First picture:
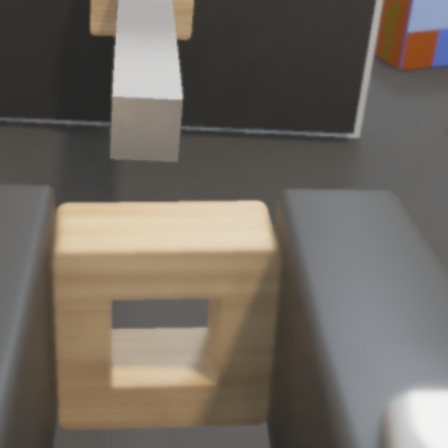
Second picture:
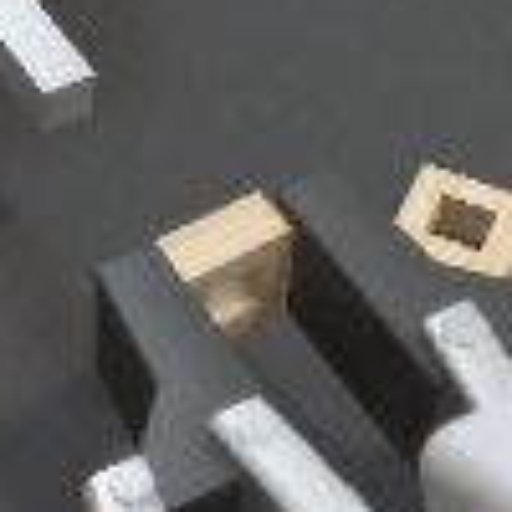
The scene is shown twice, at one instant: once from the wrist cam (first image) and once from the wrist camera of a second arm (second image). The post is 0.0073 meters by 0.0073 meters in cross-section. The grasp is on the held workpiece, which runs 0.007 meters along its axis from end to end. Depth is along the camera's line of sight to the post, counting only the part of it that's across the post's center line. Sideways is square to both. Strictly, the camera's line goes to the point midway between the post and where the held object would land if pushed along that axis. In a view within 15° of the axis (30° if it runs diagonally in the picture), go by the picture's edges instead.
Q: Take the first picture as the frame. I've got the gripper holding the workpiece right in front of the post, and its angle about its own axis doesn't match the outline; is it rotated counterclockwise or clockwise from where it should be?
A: It's rotated 3° counterclockwise from where it should be.

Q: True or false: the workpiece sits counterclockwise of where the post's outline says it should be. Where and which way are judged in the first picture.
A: True.

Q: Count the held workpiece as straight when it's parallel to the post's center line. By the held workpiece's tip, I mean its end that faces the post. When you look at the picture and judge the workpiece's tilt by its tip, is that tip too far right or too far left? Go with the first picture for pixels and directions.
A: The tip is too far left.

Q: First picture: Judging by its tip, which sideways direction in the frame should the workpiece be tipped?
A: Right

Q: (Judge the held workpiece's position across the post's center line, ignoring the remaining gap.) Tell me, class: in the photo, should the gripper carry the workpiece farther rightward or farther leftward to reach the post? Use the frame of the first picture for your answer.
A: It should carry it farther leftward.

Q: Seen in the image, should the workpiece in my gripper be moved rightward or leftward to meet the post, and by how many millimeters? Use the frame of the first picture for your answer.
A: Leftward, 0.9 mm

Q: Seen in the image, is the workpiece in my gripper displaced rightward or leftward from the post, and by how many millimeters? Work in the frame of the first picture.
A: Rightward, 0.9 mm
